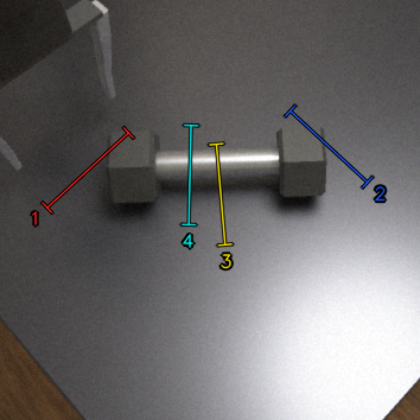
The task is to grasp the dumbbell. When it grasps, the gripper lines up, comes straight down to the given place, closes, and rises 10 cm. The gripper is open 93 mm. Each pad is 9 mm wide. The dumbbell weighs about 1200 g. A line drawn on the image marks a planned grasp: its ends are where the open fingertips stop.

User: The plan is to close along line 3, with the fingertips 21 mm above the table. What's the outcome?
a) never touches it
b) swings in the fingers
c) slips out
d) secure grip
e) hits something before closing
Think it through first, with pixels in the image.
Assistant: Open fingertips: (216, 144) and (225, 244)
Way in: clear.
The fingers overlap it by 19 mm from their tips.
Width at the pads: 23 mm
Once gripped, the pads press on it head-on.
Weight: about 1200 g
Center of mass: (218, 163), 1 mm horizontally from the middle of where it's gripped
The pads can hold that.
Answer: d
